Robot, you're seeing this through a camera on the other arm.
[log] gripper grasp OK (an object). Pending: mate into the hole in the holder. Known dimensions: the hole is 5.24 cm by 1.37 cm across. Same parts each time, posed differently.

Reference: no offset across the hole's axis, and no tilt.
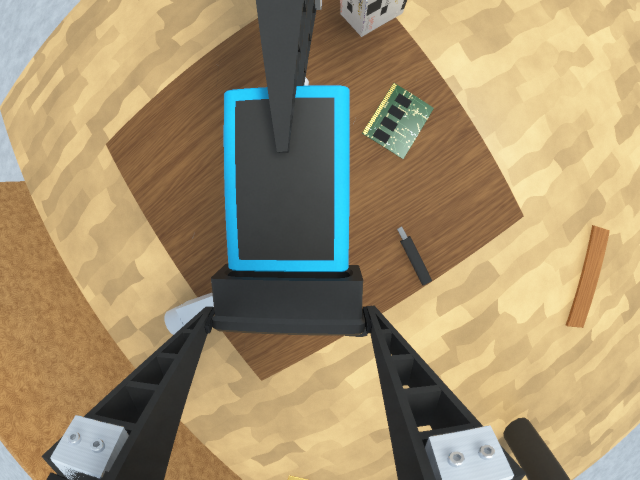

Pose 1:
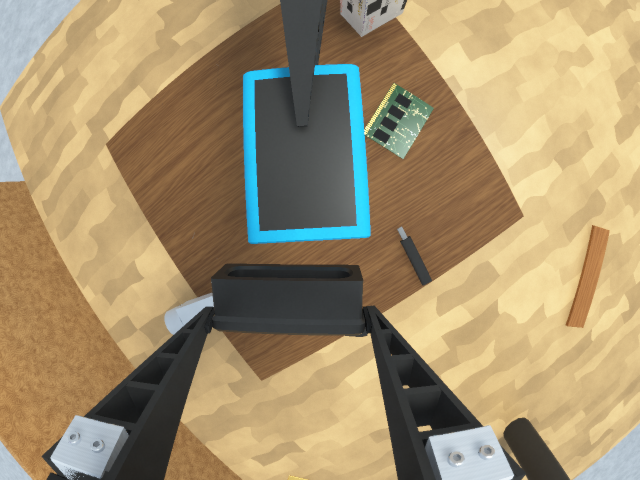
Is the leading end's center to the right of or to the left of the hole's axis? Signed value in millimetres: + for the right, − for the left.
9.2
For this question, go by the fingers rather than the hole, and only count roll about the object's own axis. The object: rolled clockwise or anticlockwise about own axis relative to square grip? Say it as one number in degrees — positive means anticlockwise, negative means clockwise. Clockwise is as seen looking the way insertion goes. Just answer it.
0
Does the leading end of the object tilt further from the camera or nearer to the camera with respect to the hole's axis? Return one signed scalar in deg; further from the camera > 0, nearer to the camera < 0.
-8
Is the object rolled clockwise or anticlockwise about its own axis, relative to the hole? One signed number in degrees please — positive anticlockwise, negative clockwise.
1
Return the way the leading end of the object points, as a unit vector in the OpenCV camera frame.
[0.05, 1.00, 0.07]

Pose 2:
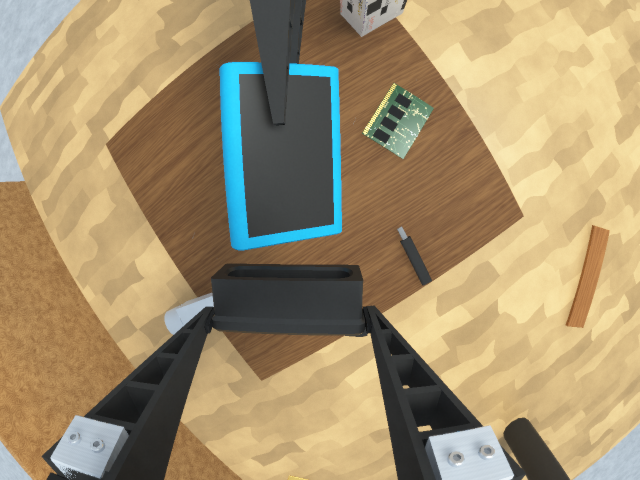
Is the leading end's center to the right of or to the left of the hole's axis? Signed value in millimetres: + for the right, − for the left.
0.8
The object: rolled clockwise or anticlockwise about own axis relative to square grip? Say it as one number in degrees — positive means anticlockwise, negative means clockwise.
28
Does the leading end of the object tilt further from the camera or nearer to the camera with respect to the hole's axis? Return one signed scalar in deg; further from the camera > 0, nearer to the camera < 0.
5
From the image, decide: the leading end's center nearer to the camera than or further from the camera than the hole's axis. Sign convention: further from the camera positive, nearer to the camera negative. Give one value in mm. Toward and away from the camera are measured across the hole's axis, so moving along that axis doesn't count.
7.7
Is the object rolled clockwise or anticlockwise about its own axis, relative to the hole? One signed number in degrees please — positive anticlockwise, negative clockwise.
28
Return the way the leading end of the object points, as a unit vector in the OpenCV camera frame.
[0.03, 0.95, 0.30]

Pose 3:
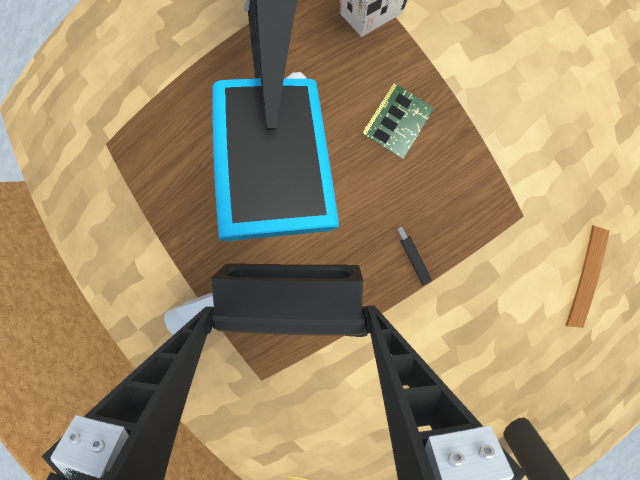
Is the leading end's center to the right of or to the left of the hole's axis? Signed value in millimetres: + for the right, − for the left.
-2.8
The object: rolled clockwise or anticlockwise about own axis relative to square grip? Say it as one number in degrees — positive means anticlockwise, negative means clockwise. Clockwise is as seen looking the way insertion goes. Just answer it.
3
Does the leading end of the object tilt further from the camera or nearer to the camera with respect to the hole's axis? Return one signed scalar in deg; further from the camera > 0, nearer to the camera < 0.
-20
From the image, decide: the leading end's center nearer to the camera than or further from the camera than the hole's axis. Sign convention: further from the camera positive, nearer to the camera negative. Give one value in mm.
1.4
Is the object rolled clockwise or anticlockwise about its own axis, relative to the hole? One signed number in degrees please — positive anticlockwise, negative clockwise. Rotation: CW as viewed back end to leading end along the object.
17
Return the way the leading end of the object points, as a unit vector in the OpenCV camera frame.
[0.14, 0.98, -0.14]

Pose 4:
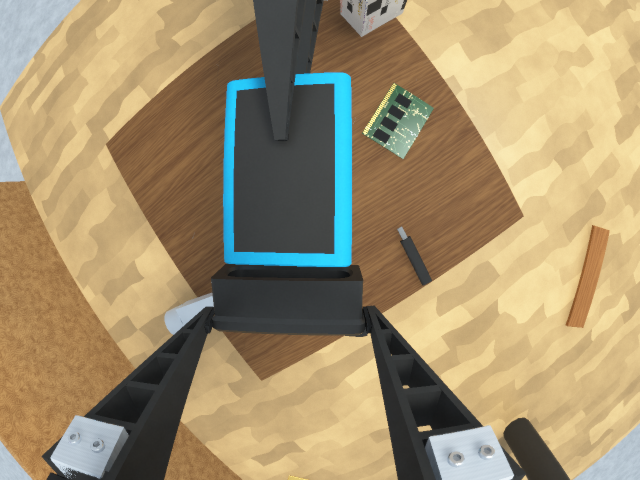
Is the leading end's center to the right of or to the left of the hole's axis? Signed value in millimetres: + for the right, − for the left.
-0.6
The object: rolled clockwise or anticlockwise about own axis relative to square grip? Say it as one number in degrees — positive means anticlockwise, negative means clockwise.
0
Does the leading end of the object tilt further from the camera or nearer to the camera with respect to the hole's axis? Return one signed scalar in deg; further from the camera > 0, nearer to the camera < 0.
-7
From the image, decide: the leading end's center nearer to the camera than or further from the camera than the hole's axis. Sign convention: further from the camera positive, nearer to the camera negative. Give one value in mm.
-9.0
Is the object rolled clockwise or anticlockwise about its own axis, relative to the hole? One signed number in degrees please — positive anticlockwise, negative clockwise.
-5
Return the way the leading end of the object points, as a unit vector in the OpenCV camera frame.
[0.00, 1.00, 0.09]

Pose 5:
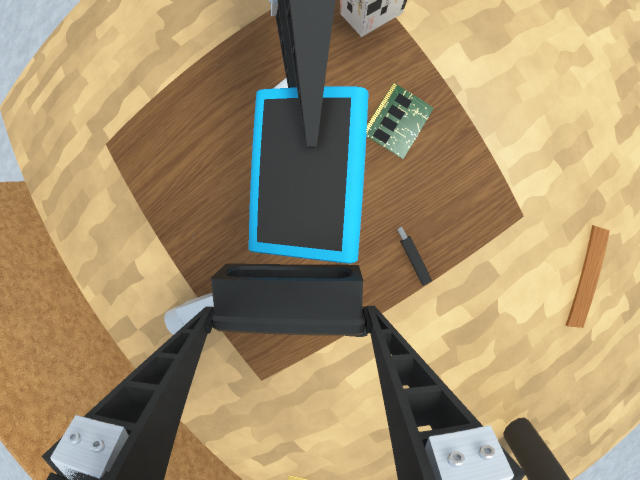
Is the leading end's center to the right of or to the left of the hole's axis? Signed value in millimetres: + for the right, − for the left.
6.0
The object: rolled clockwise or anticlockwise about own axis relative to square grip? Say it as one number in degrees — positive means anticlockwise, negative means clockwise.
-25
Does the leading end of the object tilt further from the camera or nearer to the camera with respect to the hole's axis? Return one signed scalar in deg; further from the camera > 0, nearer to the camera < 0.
-2
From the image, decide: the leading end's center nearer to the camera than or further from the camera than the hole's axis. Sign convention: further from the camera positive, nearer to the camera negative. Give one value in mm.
10.2
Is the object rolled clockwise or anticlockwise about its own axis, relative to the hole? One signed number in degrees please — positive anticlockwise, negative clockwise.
-13
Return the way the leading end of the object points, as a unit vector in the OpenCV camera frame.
[-0.06, 0.98, 0.17]

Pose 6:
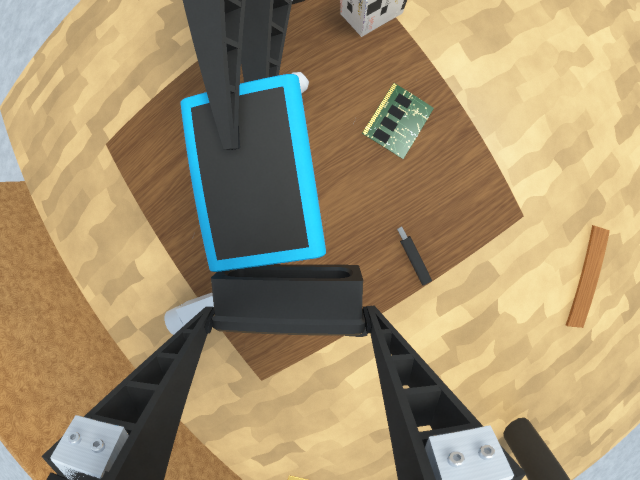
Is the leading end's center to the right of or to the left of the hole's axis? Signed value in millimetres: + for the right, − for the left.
-8.8
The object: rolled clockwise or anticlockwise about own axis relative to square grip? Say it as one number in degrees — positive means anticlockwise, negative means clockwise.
21
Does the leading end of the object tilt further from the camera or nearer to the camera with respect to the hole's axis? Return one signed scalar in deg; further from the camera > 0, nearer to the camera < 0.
-2
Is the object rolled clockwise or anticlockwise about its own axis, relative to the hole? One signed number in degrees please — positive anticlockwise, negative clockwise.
0
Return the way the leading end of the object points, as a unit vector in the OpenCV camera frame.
[0.15, 0.97, 0.20]

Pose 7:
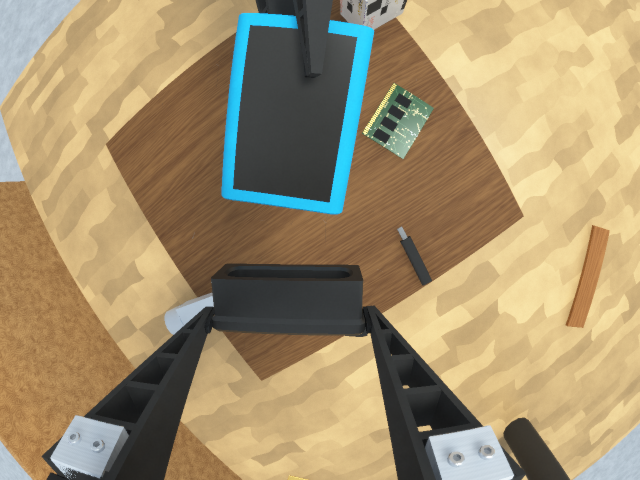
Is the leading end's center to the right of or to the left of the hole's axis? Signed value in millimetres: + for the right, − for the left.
-2.0
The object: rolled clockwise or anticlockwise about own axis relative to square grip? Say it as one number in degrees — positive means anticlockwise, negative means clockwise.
-27
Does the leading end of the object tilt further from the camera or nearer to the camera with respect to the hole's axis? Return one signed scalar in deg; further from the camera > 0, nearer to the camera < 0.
15
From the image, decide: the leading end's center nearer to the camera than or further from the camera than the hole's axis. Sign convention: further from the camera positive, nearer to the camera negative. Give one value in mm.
2.9
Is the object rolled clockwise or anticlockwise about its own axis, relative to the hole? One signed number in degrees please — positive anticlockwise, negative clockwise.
1
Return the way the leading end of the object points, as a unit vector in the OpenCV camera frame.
[-0.15, 0.89, 0.43]
